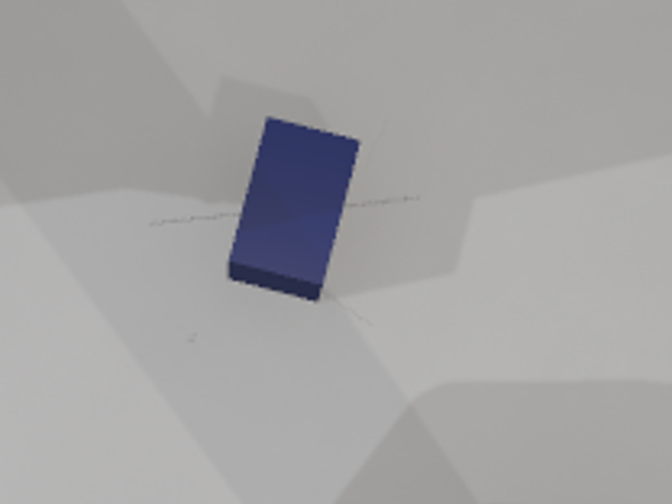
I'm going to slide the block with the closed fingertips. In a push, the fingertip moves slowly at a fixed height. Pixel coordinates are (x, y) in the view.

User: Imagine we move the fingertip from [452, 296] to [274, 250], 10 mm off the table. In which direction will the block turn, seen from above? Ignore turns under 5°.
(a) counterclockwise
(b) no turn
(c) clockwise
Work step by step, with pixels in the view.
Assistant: In the view, it goes mostly left.
The center of mass is at [292, 211].
The push's line passes below the center of mass.
Pushing left, below the center of mass, turns it clockwise.
Answer: c
